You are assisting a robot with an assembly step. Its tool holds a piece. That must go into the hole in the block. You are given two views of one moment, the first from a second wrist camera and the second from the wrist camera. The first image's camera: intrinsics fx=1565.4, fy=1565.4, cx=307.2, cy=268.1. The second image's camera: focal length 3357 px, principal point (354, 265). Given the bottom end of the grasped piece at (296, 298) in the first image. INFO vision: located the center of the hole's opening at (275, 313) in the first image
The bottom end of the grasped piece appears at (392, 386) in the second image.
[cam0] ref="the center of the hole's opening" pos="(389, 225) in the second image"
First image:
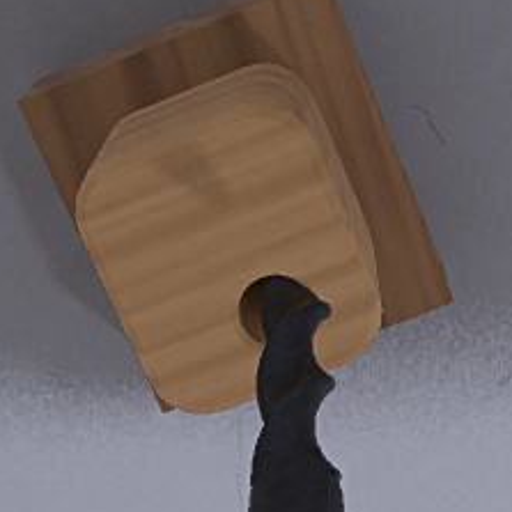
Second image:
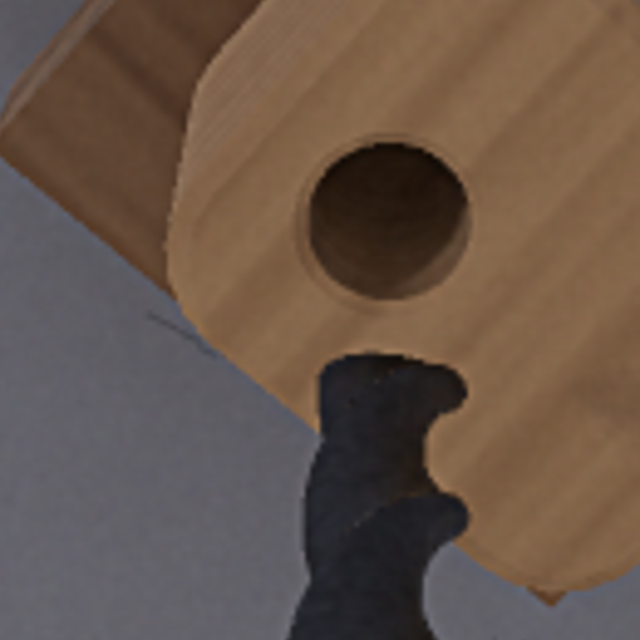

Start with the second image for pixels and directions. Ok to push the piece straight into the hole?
Not yet. Swing the piece's rear end 2 deg away from the camera, pivoting on its leading end. Move the piece 8.0 mm toward the camera. Then push it straight in.
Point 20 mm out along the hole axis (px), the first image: (273, 354)
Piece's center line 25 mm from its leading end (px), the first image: (296, 361)
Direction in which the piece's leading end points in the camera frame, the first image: [-0.01, -0.34, 0.94]
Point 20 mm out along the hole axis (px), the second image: (392, 306)
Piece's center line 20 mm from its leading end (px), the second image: (388, 474)
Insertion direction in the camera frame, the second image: [0.00, -0.30, 0.96]
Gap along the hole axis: 14.2 mm
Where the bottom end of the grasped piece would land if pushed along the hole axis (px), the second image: (390, 325)
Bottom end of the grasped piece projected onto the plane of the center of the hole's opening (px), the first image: (296, 271)
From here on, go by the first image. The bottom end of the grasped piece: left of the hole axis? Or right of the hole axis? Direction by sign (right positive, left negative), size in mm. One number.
3.2
